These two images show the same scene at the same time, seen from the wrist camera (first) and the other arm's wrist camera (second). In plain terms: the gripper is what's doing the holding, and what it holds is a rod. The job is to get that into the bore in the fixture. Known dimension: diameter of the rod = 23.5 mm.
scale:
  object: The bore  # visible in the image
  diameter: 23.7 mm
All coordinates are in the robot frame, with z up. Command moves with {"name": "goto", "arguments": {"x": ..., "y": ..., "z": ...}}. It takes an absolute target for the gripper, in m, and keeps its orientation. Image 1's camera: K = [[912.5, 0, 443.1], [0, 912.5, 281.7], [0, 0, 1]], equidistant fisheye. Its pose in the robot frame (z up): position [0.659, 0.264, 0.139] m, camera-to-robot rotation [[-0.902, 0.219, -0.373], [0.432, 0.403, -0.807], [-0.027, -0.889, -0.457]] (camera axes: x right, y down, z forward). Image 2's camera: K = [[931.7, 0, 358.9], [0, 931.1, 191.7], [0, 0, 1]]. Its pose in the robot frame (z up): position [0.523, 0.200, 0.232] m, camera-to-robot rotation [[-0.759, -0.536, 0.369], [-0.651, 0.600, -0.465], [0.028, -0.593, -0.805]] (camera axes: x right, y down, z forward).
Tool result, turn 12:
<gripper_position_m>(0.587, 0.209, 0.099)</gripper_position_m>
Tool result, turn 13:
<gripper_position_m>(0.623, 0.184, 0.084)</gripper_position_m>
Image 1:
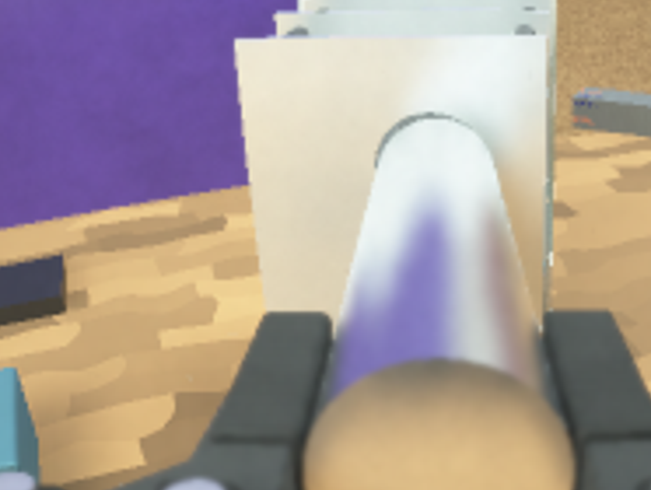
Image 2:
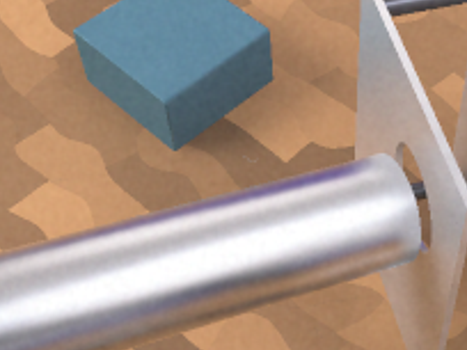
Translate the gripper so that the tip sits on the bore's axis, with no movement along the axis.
{"name": "goto", "arguments": {"x": 0.624, "y": 0.183, "z": 0.084}}

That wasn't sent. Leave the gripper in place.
{"name": "goto", "arguments": {"x": 0.623, "y": 0.184, "z": 0.084}}
